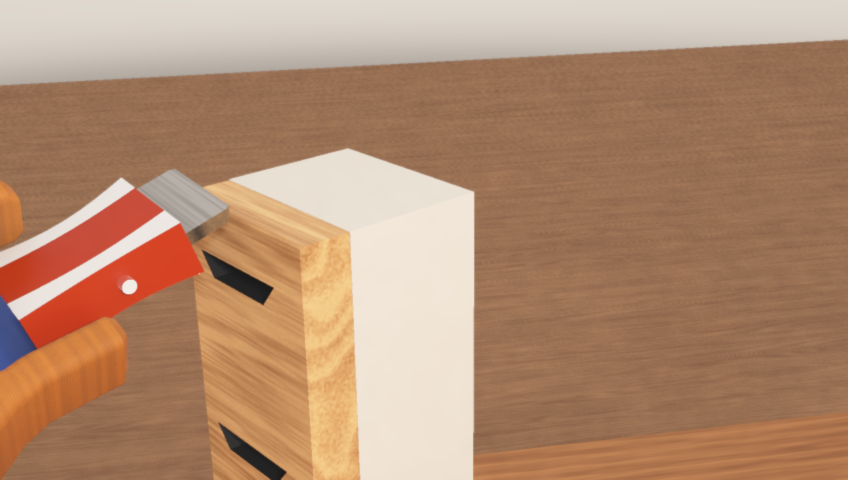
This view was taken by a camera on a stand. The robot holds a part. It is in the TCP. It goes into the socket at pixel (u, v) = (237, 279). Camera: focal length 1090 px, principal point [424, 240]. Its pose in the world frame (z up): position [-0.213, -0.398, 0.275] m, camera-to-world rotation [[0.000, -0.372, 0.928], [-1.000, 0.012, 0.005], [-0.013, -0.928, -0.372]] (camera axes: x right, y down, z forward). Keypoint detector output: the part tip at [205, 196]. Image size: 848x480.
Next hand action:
Tilt the part's tail end 15 degrees toward the top of the picture and 15 degrees nearer to the camera, pivoting on its tip. Move the part 19.6 mm toward the bottom of the picture and 6.3 mm further from the camera. Then guide it straight in.

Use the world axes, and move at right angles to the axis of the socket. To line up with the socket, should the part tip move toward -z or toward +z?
-z

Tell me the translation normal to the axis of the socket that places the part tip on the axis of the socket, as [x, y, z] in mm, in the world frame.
[-1.7, -1.5, -20.5]

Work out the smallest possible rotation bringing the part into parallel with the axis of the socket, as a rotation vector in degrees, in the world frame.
[15, 13, 7]

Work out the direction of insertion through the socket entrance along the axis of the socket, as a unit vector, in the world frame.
[0.66, -0.75, 0.00]
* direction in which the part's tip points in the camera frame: [0.77, -0.52, 0.36]
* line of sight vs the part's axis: 77 degrees
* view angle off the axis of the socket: 62 degrees
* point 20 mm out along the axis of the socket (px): [157, 305]
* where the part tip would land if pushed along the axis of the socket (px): [224, 191]
